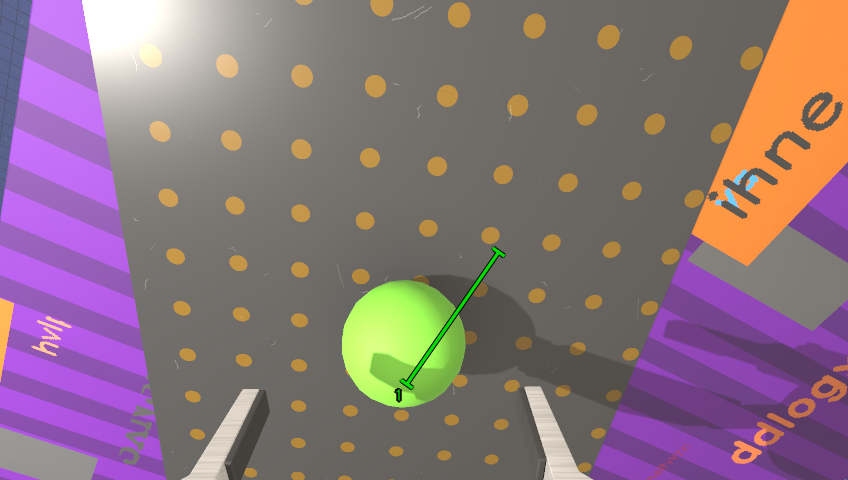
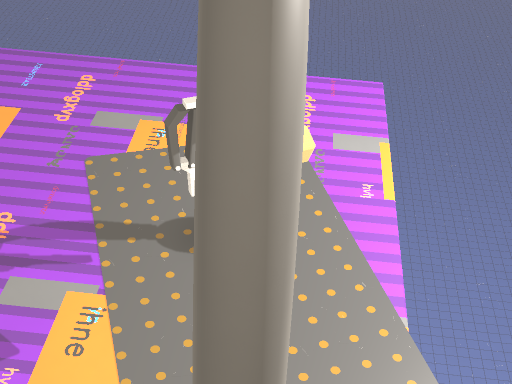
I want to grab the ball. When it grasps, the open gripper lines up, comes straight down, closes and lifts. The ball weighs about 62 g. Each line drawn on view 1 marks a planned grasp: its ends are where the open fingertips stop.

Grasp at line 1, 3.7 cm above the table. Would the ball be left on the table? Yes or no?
Yes
